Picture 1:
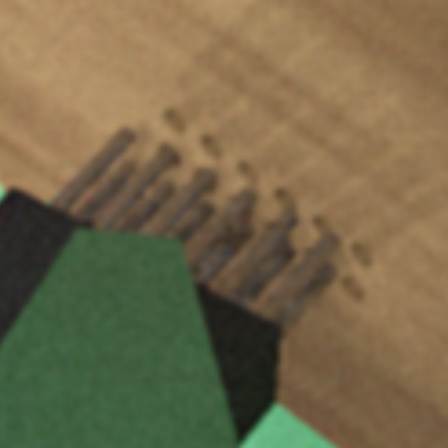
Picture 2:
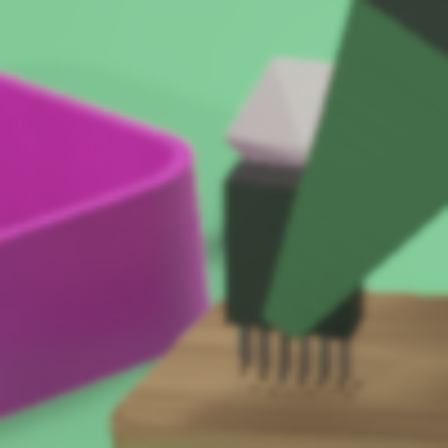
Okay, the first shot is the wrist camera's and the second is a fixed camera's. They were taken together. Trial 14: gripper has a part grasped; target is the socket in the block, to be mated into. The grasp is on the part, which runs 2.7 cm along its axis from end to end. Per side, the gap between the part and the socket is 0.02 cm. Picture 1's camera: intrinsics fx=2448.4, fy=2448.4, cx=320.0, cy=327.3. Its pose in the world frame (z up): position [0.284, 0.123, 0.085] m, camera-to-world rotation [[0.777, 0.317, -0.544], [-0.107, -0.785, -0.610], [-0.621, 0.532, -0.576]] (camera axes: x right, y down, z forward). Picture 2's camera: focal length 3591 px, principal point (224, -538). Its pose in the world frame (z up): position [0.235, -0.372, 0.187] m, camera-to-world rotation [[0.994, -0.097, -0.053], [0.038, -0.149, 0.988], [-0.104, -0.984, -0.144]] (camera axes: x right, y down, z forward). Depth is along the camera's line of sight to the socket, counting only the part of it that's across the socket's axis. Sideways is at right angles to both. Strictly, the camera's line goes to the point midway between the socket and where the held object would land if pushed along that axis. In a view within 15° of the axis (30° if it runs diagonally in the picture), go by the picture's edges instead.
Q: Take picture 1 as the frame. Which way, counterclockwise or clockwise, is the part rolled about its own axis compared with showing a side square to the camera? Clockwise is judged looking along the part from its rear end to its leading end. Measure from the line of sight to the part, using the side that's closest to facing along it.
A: Counterclockwise
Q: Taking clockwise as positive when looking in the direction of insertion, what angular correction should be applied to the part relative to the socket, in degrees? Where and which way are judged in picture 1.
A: 5°
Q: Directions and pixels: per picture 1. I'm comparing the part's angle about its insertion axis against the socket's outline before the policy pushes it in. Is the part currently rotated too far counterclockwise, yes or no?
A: Yes.
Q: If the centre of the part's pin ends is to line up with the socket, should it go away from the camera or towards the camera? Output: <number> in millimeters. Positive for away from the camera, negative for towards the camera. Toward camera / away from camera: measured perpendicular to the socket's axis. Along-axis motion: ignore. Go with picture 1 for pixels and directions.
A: -0.7
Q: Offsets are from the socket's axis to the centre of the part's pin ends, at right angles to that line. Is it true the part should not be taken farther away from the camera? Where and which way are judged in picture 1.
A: Yes
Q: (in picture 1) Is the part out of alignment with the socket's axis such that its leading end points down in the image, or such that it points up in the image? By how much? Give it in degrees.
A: Up, 8°
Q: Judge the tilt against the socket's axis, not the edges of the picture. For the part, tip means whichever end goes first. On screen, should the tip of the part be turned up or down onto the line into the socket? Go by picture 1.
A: down
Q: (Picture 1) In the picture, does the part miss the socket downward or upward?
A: It misses upward in the picture.
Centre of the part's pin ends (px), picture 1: (228, 201)
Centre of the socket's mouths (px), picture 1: (262, 205)
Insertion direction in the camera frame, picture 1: [0.62, -0.53, 0.58]
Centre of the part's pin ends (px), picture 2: (294, 377)
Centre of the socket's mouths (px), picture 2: (306, 386)
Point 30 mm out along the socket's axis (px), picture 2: (281, 154)
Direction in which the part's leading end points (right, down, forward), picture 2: [0.01, 0.97, 0.25]
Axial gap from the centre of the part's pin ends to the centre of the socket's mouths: 1.1 mm
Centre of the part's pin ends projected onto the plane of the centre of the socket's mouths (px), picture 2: (295, 385)
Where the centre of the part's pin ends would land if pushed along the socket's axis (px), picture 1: (241, 191)
